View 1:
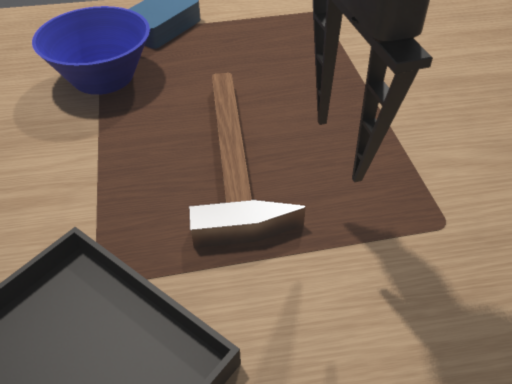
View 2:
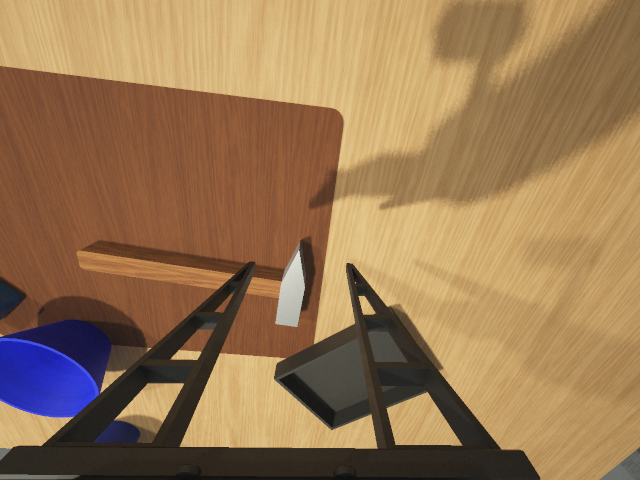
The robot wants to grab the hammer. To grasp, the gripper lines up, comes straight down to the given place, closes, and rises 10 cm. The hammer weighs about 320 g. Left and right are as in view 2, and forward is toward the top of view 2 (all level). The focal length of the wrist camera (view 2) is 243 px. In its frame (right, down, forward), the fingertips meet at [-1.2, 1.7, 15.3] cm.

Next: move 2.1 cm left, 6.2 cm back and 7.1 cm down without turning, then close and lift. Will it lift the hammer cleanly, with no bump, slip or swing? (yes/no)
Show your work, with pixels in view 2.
Open fingertips: [258, 283] and [315, 284]
Their height above the table: 1.1 cm
Way in: a finger hits the hammer at [252, 284].
Answer: no

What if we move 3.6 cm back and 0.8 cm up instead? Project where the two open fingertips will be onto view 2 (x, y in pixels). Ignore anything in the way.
[258, 318] and [344, 319]
